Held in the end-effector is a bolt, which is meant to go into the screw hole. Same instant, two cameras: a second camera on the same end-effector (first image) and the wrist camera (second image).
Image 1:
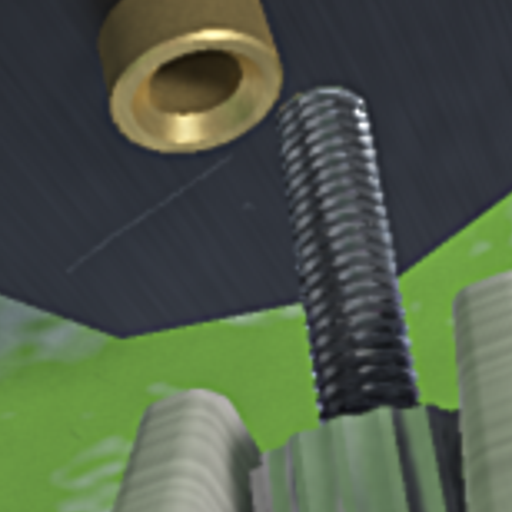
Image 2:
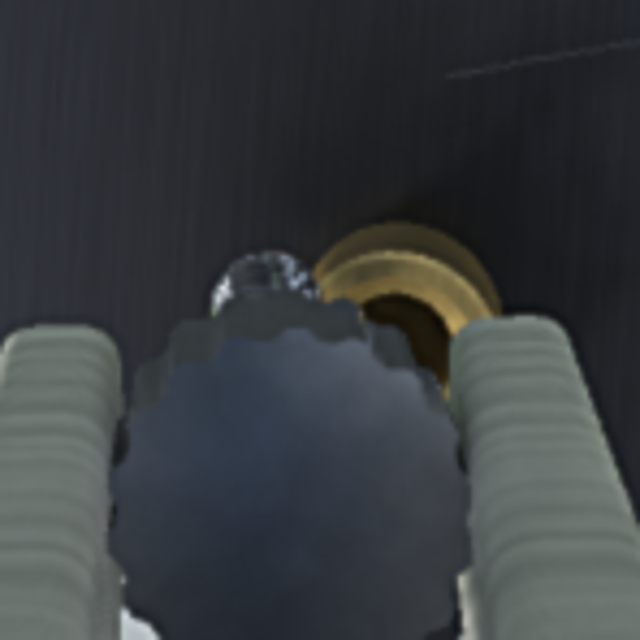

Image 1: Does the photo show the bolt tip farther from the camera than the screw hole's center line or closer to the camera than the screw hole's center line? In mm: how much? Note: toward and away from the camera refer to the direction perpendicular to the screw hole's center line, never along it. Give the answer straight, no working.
Farther, 2.5 mm
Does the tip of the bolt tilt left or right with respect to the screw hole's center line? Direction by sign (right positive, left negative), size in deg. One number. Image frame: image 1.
+8
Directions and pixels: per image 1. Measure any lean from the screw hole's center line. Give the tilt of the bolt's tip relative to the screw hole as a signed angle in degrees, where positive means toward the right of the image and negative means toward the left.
+8°
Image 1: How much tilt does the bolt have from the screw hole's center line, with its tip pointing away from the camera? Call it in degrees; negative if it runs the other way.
-4
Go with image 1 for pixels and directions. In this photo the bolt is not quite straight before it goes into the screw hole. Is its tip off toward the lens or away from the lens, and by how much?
Toward the lens, 4°
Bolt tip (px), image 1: [320, 111]
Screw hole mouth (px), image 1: [198, 96]
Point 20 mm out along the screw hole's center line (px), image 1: [250, 291]
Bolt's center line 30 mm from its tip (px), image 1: [378, 457]
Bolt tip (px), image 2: [268, 305]
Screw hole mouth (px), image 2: [396, 359]
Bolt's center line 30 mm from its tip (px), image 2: [284, 459]
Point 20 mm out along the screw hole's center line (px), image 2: [378, 473]
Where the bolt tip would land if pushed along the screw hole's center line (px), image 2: [274, 288]
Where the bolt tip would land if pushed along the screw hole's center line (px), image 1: [309, 80]
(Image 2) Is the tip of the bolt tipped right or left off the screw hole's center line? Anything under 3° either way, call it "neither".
Left
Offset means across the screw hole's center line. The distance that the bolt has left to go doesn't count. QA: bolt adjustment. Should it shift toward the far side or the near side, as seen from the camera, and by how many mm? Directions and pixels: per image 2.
Far side, 2.3 mm
